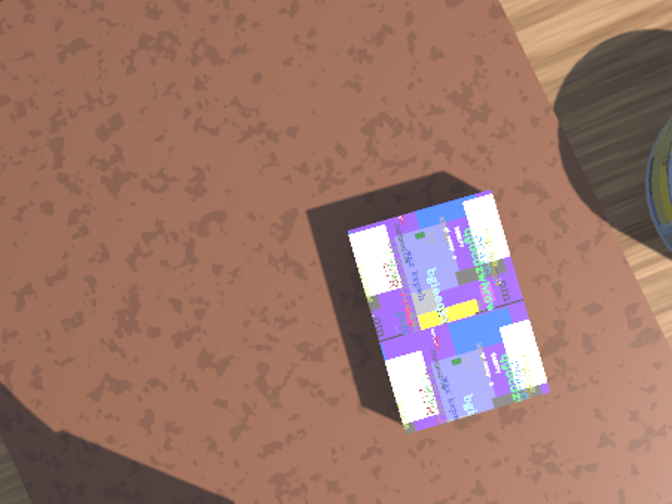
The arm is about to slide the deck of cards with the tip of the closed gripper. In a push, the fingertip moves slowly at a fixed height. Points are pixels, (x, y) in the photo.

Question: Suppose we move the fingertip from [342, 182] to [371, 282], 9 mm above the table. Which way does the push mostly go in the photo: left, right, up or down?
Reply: down

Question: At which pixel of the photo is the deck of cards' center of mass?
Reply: [447, 310]

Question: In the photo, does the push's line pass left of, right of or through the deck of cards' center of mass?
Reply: Left of it

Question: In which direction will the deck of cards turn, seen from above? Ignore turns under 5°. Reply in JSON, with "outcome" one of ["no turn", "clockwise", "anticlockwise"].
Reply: {"outcome": "anticlockwise"}
